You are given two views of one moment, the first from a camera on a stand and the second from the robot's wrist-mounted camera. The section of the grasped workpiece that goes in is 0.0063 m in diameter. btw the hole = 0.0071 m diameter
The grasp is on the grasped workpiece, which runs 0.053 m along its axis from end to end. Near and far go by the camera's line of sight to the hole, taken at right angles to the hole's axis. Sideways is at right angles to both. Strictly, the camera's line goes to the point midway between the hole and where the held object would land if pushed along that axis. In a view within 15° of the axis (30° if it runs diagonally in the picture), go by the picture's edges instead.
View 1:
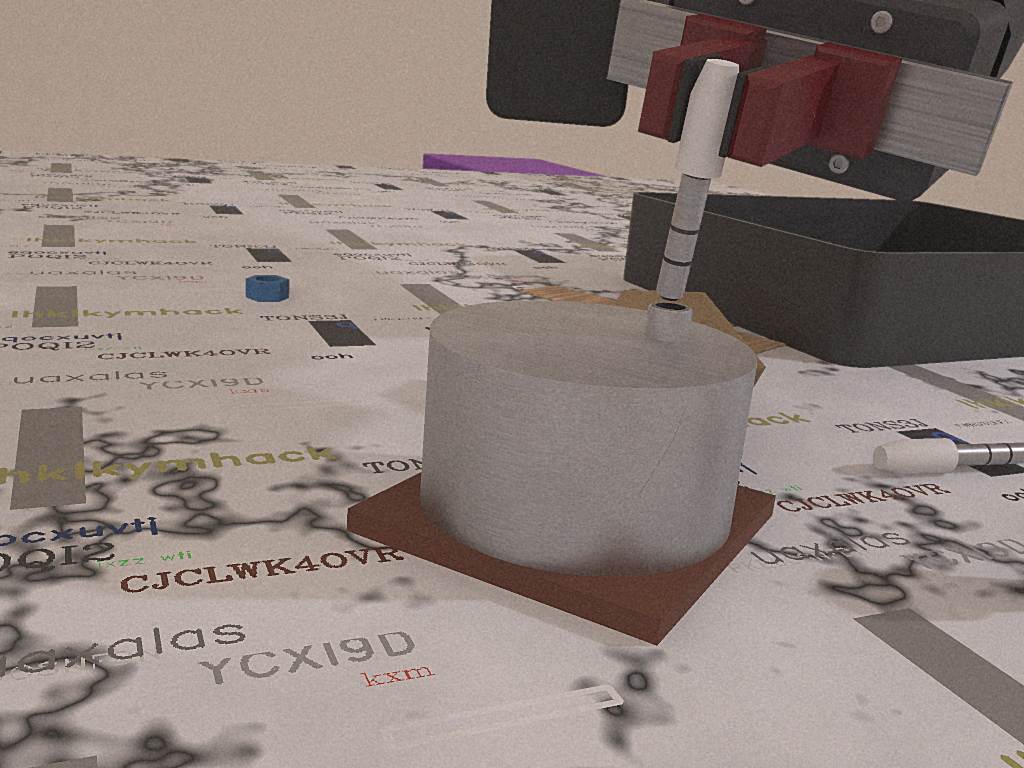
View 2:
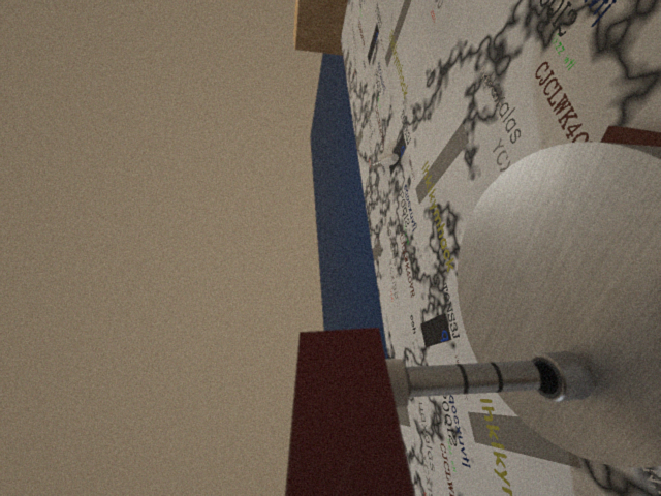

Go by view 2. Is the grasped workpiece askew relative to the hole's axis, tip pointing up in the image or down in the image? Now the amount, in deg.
down, 2.0°

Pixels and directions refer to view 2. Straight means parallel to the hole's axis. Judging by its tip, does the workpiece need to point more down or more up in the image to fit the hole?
up

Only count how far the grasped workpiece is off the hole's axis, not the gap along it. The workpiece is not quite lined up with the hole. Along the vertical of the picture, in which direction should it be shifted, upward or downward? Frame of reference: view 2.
Downward

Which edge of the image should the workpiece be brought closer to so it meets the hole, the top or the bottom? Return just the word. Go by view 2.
bottom

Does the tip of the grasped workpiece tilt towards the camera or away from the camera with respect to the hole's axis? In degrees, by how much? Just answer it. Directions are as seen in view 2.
towards, 11.9°

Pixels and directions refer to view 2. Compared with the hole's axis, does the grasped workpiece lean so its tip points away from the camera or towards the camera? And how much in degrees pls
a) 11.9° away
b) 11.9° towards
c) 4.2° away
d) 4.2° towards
b

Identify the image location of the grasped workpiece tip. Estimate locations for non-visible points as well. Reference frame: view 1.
x=668, y=296

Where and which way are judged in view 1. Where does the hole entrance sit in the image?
x=670, y=306

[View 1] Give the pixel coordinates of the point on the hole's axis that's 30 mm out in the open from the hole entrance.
x=688, y=175

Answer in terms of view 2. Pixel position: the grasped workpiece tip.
x=535, y=374

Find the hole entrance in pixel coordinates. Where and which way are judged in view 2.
x=544, y=377

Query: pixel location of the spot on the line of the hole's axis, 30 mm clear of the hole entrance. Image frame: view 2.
x=422, y=389

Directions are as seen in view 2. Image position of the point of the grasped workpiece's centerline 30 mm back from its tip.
x=403, y=382

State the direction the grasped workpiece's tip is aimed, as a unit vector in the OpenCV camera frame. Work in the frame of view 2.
[1.00, -0.06, -0.01]

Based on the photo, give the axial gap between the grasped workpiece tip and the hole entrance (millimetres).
2.2 mm

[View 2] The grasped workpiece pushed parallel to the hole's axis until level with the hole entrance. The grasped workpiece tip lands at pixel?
x=543, y=373

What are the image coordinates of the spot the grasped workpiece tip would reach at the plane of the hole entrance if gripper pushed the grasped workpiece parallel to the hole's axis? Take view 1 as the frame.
x=667, y=306

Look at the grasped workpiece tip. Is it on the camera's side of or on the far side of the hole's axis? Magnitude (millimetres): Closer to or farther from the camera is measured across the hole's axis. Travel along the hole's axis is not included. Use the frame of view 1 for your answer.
camera's side, 0.2 mm

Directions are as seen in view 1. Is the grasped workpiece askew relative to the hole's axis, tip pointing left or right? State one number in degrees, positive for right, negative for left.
-5.1
